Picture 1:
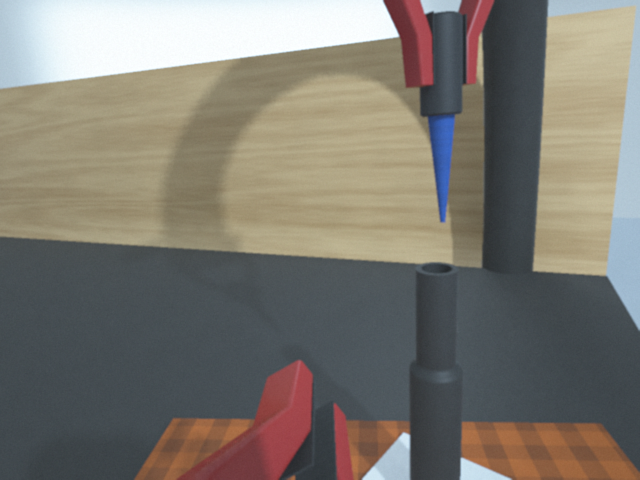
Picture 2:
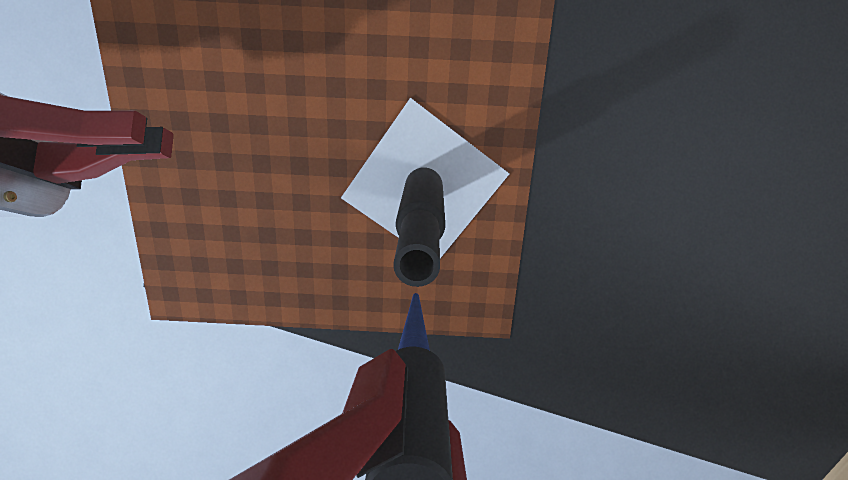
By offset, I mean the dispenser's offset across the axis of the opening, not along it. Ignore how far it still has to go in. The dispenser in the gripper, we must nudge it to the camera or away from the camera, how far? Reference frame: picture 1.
To the camera, 1.0 mm.

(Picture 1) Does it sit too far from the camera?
Yes.

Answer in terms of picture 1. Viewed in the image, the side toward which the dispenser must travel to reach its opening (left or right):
Left

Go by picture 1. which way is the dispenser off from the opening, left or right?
right
